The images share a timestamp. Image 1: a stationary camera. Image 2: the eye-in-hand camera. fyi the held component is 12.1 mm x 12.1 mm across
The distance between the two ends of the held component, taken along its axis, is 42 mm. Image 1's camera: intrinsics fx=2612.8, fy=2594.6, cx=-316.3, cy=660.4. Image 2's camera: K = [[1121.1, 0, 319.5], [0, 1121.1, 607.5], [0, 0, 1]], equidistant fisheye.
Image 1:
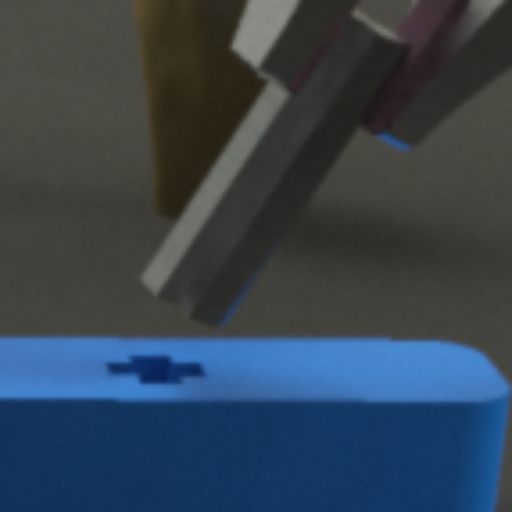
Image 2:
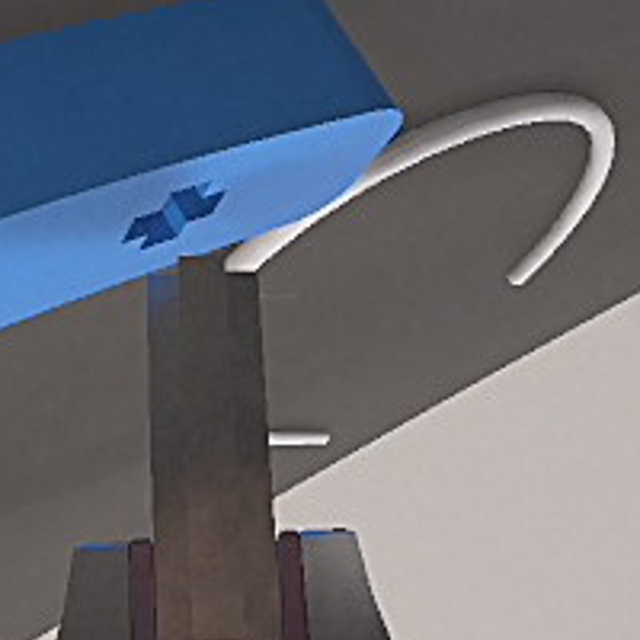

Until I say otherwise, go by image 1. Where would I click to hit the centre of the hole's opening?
(155, 369)

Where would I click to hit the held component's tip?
(182, 302)

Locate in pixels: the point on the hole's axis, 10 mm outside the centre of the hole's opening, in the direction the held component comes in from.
(161, 297)

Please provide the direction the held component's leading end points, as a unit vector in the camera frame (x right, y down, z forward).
[-0.48, 0.78, 0.40]

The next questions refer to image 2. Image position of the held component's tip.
(202, 284)

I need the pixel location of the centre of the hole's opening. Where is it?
(174, 216)

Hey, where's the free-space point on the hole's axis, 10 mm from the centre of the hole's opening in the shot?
(215, 286)

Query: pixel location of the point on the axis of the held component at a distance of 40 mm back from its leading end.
(220, 636)

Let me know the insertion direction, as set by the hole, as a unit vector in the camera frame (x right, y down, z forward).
[-0.50, -0.87, 0.00]

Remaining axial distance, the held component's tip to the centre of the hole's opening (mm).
10 mm

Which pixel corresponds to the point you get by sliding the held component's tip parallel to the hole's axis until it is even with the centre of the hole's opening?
(161, 212)

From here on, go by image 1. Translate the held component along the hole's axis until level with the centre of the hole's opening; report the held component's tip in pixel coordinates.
(177, 374)

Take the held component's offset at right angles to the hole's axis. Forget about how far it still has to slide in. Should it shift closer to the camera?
No

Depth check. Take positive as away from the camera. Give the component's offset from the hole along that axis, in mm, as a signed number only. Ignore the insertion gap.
-2

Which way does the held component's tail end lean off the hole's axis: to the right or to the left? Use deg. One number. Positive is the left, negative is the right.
-29

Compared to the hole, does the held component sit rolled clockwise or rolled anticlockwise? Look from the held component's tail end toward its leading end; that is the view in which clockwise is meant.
Anticlockwise

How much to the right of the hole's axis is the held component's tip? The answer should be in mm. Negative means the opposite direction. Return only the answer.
3

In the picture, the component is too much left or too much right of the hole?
Too much right

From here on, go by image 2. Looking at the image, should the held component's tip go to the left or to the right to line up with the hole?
Right

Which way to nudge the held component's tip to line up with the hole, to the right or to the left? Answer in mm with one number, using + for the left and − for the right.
-1
